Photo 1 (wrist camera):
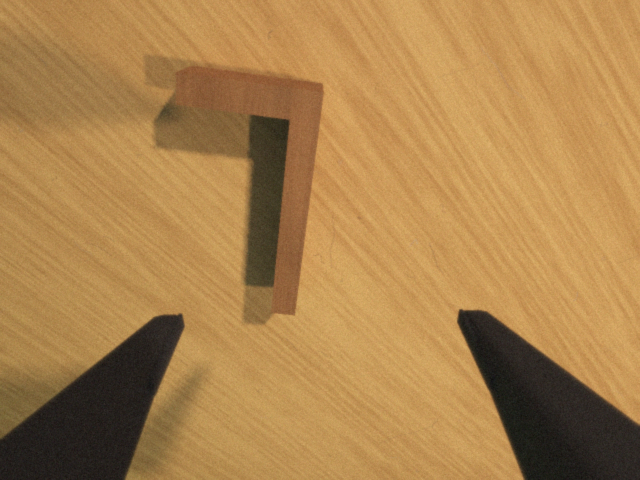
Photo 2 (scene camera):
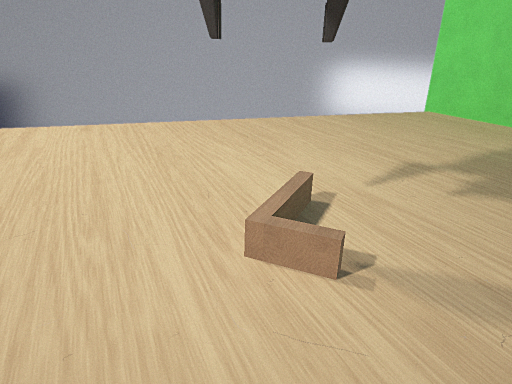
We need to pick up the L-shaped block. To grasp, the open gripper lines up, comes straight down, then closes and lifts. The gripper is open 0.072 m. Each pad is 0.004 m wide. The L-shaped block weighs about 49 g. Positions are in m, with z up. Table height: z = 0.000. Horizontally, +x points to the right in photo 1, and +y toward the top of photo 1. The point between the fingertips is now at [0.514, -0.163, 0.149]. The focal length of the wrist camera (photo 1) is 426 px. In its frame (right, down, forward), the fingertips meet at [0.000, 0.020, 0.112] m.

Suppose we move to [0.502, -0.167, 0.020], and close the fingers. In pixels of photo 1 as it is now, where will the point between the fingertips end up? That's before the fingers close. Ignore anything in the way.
[295, 173]

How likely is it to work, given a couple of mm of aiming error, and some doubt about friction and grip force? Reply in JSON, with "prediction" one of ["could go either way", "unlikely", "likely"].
{"prediction": "likely"}

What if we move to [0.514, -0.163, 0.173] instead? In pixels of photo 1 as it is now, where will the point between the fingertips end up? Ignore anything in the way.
[321, 387]

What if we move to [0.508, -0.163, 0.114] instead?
[299, 251]

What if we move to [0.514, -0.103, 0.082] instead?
[319, 52]

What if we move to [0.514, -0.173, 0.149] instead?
[320, 346]

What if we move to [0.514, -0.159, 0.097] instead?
[319, 220]

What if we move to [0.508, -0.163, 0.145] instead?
[296, 308]
